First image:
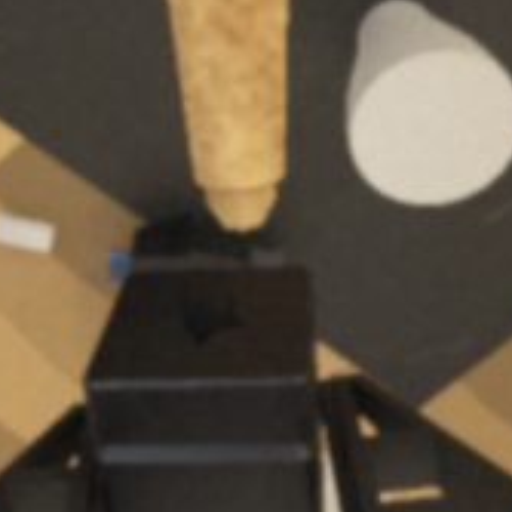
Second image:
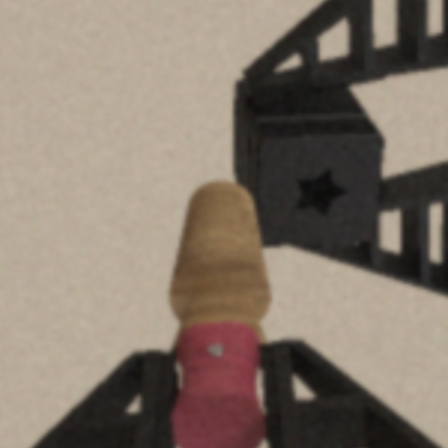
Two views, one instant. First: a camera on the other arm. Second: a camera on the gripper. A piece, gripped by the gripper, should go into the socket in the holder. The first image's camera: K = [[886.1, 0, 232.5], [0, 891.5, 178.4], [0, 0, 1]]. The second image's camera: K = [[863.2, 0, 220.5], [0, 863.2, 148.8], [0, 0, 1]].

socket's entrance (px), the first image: (205, 318)
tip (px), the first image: (242, 224)
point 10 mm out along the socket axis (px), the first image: (195, 228)
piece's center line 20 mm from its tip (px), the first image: (231, 52)
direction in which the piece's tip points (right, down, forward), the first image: [0.07, 0.96, 0.26]
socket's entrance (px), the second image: (318, 193)
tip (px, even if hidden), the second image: (220, 191)
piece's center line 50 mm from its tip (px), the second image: (218, 407)
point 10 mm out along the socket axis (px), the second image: (333, 224)
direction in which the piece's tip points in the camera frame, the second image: [0.00, -0.43, 0.90]
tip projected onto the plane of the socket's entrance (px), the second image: (219, 185)
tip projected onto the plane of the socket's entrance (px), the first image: (244, 240)
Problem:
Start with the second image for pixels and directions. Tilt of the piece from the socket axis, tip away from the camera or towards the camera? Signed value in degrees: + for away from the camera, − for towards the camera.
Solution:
3
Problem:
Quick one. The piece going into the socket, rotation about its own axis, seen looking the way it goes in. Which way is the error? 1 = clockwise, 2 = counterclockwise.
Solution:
2
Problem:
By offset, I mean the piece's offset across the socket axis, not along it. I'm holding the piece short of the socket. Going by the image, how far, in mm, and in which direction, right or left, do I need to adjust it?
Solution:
15.1 mm, right
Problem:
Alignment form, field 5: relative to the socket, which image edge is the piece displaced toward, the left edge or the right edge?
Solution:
Left edge
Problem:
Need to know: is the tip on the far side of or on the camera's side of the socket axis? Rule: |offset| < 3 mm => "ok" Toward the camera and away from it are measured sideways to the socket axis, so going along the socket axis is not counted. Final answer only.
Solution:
camera's side
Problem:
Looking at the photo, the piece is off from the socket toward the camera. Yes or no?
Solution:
Yes
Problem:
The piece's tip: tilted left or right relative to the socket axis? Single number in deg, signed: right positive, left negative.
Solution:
7
